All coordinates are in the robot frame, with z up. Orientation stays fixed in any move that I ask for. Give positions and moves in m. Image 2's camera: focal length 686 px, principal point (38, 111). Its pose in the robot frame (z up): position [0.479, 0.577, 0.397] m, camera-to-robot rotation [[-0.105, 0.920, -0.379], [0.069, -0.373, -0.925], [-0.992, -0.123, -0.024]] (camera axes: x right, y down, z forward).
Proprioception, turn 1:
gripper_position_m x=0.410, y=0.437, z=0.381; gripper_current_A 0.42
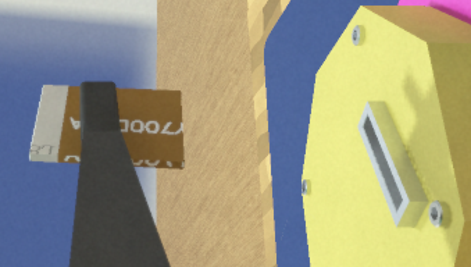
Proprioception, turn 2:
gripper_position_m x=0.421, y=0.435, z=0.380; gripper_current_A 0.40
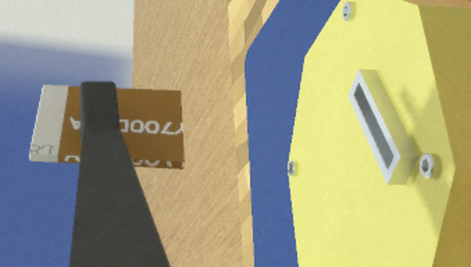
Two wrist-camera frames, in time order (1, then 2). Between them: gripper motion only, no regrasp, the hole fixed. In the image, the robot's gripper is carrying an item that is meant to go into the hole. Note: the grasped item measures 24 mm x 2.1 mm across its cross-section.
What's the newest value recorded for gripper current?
0.40 A
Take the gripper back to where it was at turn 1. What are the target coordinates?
x=0.410, y=0.437, z=0.381
